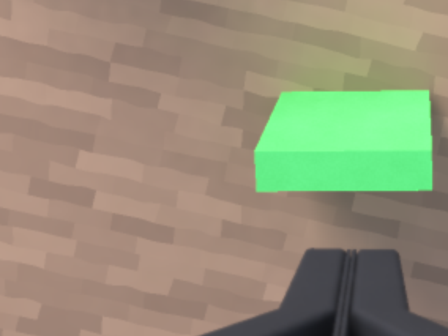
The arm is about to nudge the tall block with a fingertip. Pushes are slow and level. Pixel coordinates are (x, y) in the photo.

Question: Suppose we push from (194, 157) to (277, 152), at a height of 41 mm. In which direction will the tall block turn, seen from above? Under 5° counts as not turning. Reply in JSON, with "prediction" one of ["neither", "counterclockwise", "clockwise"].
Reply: {"prediction": "neither"}
